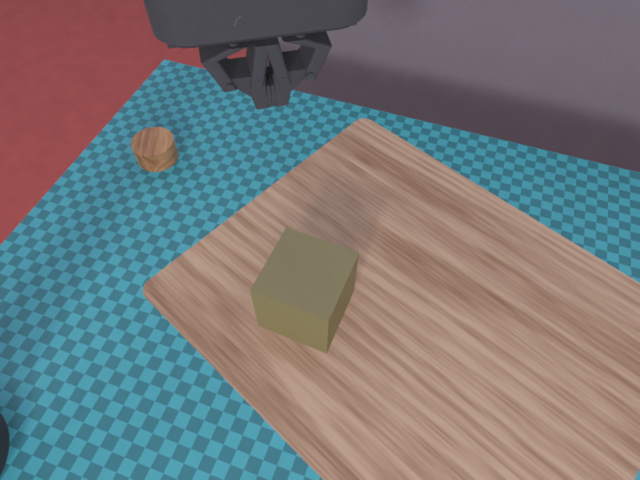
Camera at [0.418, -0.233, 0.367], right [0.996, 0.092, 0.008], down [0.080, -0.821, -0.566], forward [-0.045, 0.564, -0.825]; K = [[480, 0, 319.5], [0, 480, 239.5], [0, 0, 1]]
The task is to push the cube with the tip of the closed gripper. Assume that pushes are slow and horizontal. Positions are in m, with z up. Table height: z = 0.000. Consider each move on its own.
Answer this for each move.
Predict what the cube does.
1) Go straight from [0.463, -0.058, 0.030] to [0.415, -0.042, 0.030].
It slides, and turns counterclockwise by about 20° (seen from above).
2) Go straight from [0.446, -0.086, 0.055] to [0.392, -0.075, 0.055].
It slides, and turns clockwise by about 40° (seen from above).
